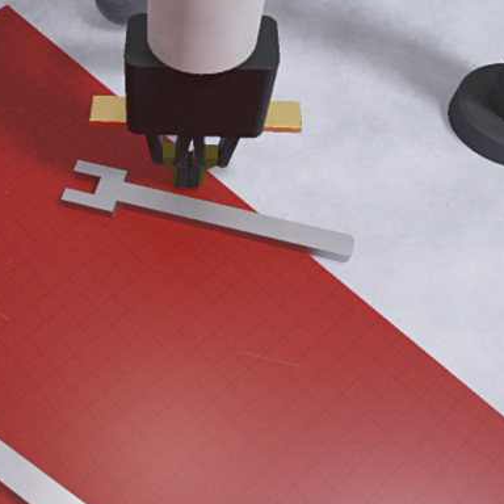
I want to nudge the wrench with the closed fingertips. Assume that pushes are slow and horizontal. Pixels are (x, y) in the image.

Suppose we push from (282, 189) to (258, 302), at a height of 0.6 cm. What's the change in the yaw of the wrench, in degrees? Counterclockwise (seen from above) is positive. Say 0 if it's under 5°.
-36
